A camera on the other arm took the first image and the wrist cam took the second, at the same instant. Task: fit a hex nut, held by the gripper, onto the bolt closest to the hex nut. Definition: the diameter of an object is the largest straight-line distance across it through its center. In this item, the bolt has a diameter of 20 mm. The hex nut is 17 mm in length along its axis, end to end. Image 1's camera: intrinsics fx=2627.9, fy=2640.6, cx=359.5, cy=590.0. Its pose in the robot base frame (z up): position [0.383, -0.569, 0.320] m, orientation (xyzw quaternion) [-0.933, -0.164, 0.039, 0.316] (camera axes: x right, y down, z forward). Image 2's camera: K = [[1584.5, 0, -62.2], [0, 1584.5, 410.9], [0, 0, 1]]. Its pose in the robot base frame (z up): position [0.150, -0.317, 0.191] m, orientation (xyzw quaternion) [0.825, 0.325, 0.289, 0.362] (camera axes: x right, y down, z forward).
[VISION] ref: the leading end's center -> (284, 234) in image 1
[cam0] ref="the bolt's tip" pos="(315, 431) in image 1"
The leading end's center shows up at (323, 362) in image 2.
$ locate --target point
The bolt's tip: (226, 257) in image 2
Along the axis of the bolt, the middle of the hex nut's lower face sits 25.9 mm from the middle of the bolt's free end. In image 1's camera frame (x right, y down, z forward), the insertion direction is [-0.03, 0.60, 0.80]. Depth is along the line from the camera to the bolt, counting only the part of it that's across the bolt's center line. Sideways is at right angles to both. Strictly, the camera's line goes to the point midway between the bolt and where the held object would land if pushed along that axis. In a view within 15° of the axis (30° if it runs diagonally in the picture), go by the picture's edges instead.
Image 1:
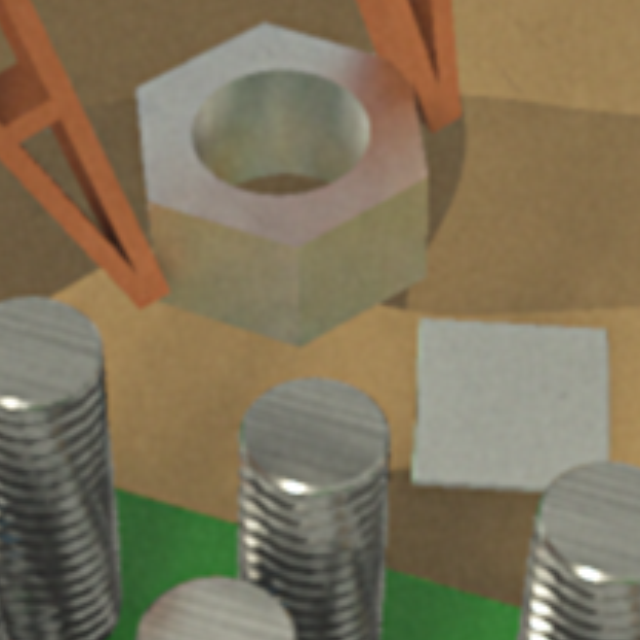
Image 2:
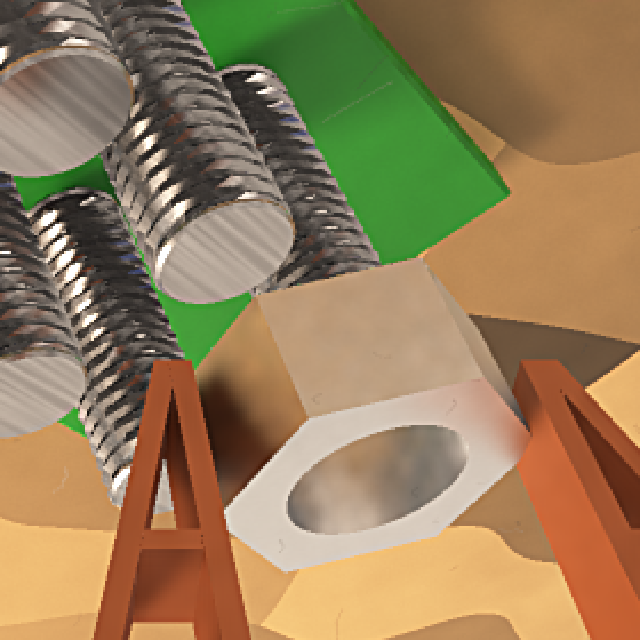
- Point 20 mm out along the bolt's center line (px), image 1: (317, 323)
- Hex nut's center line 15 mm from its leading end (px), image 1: (280, 144)
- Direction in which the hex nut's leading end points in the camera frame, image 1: [0.00, 0.59, 0.81]
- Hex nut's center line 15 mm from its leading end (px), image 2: (370, 467)
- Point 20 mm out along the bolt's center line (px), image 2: (283, 375)
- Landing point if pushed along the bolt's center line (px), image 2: (244, 204)
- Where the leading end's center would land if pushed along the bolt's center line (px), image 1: (282, 378)
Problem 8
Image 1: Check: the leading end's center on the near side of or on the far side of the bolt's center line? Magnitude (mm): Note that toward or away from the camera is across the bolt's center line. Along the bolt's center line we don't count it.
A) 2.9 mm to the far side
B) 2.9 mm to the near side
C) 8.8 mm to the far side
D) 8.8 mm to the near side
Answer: C
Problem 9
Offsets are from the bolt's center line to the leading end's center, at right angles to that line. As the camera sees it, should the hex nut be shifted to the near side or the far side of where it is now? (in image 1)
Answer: the near side
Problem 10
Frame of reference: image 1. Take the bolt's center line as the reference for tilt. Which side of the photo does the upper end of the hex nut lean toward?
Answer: The left.
